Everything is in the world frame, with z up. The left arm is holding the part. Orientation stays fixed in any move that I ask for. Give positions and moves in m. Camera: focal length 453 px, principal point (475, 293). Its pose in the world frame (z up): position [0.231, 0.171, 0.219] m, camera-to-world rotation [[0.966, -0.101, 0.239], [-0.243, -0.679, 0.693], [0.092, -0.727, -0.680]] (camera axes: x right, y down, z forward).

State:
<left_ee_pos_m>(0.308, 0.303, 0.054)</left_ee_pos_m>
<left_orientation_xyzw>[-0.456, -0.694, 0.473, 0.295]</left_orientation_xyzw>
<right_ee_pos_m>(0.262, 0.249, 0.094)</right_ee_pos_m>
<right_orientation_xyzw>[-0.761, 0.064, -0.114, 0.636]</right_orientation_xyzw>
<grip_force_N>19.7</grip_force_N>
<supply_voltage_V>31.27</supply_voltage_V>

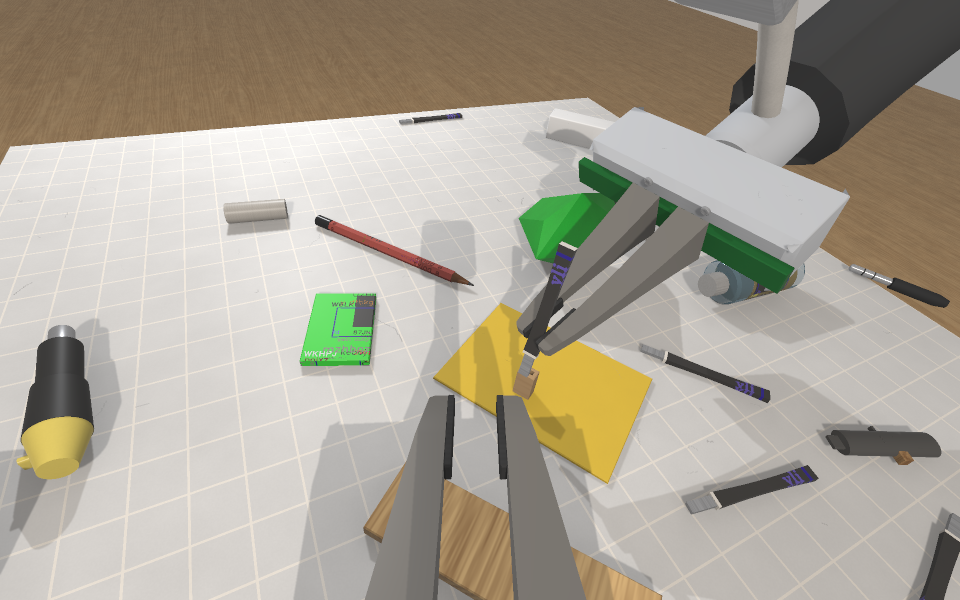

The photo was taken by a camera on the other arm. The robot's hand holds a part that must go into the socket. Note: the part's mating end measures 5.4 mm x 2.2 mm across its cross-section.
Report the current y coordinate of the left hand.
0.303 m
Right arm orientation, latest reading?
[-0.761, 0.064, -0.114, 0.636]
